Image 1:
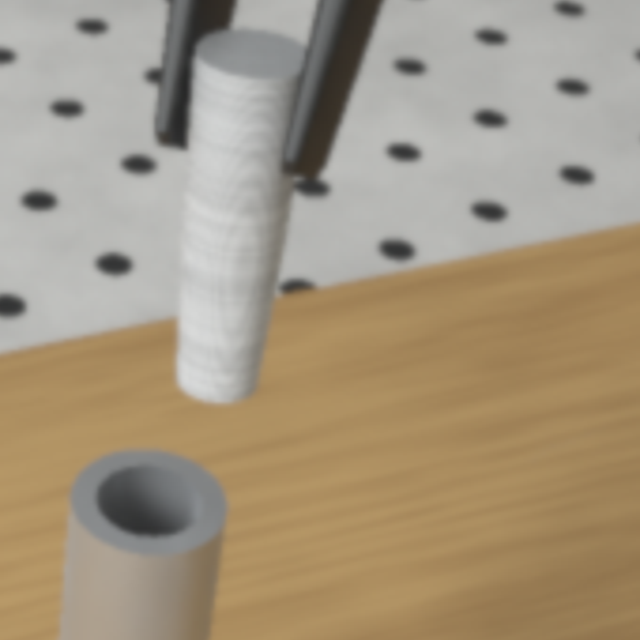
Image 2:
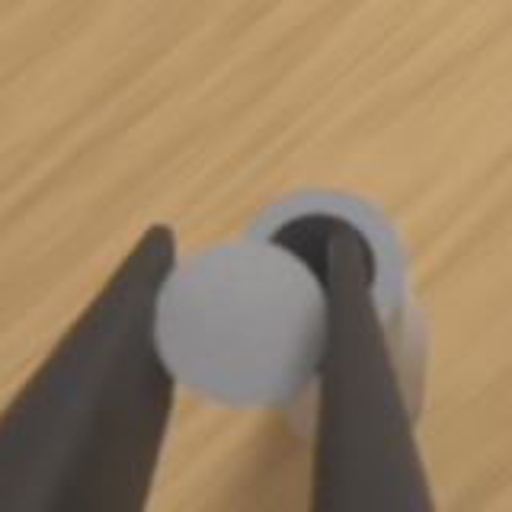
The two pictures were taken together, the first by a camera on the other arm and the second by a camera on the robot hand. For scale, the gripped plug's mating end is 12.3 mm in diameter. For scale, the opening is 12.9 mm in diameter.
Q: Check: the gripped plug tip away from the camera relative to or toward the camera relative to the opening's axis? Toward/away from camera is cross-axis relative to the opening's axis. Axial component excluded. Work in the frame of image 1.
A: Away

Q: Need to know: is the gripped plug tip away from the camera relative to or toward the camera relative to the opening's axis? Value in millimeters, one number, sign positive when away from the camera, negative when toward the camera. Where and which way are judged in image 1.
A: 9.8

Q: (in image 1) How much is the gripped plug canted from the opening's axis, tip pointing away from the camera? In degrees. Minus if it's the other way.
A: -6

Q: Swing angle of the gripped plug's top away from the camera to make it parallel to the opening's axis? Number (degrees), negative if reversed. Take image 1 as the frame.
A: -6
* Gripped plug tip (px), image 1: (217, 380)
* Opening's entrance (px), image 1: (148, 500)
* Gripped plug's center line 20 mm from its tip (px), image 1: (233, 236)
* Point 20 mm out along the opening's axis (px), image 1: (162, 372)
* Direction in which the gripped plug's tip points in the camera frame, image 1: [-0.04, 0.85, 0.53]
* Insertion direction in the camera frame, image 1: [-0.04, 0.79, 0.61]
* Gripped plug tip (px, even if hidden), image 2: (270, 350)
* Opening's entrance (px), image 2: (317, 268)
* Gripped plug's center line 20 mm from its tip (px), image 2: (259, 340)
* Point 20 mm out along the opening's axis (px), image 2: (306, 230)
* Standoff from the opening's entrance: 12.0 mm
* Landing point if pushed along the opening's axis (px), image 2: (279, 365)
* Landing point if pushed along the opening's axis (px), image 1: (207, 454)
